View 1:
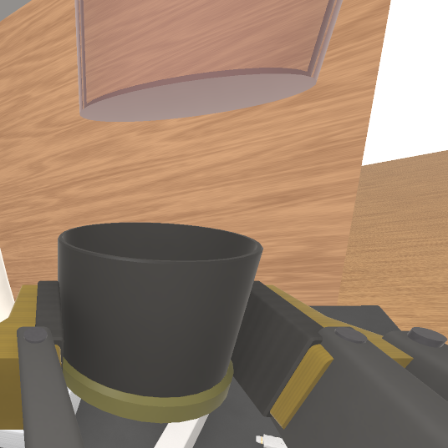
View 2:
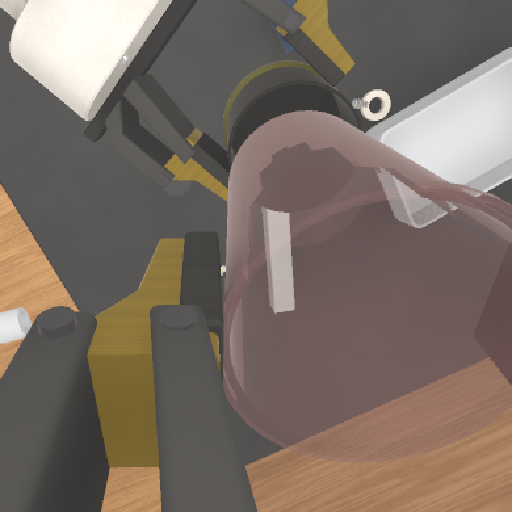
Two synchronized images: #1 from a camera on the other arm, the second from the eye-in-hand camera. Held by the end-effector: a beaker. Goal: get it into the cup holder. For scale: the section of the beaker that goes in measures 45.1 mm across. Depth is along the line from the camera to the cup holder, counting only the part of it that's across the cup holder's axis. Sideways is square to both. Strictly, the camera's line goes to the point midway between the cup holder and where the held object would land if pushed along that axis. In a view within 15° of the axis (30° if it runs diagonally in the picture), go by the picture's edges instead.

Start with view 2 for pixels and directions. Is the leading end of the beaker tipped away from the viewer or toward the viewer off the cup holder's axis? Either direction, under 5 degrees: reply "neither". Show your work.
If it were straight, the beaker would be seen about 24° from end-on
It's seen about 22° from end-on
Its tail end leans 24 - 22 = 2° toward the viewer, so its leading end points away from the viewer
=> neither

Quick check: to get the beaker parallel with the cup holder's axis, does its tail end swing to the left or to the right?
Left

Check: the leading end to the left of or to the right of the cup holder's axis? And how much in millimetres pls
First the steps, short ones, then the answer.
Leading end at [300, 184], cup holder at [295, 151]
Gap along the axis ≈ 29.2 mm
Pushed straight in, it lands at [287, 155]
Its miss has a component of 8.1 px to the left
Scale that way ≈ 2.8 px/mm
Offset = 8.1 / 2.8 = 2.9 mm
=> Left, 2.9 mm
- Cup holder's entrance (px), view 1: [150, 236]
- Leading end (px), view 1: [181, 105]
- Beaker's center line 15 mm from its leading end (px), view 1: [192, 15]
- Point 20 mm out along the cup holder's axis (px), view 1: [161, 152]
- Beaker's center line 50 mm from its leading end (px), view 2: [339, 260]
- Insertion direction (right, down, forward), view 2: [0.02, -0.52, 0.85]
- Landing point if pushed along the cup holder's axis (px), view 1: [162, 236]
